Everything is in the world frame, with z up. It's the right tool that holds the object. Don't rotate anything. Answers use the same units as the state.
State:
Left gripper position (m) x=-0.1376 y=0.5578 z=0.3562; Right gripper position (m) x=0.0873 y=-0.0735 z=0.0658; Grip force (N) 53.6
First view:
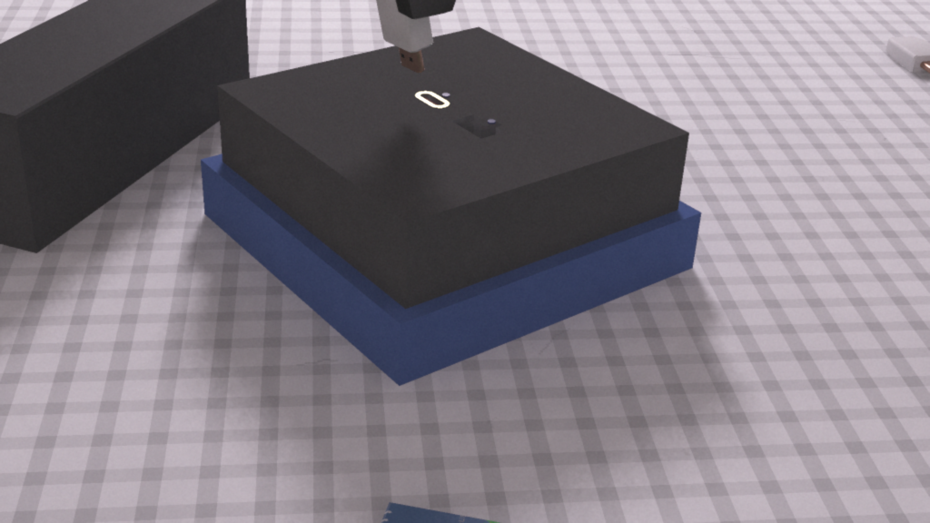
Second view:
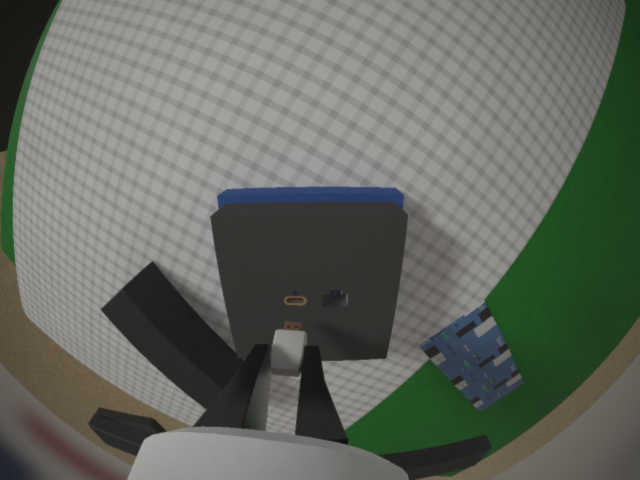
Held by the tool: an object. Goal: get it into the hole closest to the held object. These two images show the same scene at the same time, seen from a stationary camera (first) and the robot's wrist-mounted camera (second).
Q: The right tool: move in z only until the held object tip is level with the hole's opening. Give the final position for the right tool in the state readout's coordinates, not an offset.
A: x=0.0873 y=-0.0735 z=0.0560
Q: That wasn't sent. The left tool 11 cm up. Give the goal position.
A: x=-0.1376 y=0.5578 z=0.4662
